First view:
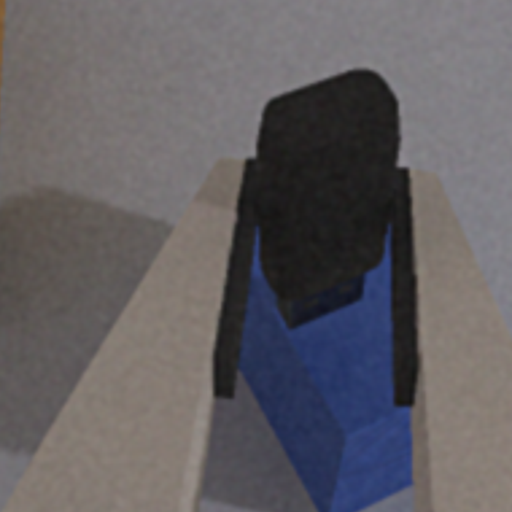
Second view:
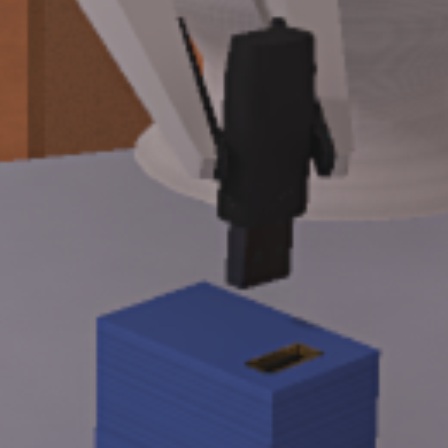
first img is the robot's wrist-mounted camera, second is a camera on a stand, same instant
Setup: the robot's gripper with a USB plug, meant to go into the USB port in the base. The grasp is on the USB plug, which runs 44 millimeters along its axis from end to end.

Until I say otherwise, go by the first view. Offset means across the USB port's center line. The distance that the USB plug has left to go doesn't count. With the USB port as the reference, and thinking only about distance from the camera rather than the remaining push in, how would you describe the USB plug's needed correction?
Further from the camera
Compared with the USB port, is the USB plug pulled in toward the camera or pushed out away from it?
Pulled in
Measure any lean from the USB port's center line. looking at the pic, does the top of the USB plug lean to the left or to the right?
left
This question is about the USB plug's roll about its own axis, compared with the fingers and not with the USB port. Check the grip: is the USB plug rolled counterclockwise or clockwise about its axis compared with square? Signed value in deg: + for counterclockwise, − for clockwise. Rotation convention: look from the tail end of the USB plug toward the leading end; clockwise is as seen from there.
+30
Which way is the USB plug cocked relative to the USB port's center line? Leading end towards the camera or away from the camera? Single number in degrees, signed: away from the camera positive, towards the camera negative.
+1
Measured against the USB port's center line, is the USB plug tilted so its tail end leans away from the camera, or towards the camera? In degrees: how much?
1° towards
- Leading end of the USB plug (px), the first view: (319, 303)
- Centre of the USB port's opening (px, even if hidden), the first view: (326, 219)
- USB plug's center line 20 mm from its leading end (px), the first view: (324, 227)
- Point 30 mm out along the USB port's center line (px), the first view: (342, 94)
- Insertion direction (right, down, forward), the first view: [-0.13, 0.54, 0.83]
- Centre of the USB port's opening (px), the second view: (284, 358)
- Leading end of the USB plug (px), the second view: (257, 280)
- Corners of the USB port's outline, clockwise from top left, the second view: (247, 364), (298, 344), (320, 353), (269, 373)
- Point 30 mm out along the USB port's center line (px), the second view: (289, 190)
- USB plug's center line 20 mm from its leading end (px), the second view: (264, 171)
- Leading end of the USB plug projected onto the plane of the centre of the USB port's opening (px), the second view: (256, 315)
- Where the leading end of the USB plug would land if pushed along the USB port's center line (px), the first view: (316, 325)
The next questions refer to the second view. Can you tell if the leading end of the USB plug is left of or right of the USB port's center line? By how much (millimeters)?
4.9 mm left
